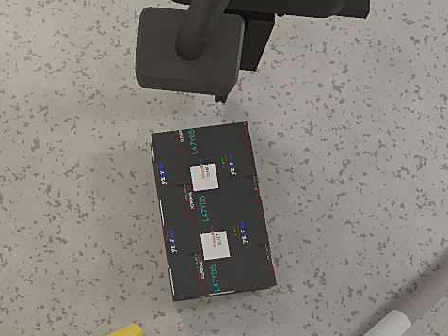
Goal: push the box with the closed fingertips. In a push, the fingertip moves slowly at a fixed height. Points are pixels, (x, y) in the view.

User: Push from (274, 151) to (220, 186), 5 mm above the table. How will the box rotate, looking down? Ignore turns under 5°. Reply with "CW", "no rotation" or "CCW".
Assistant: CCW
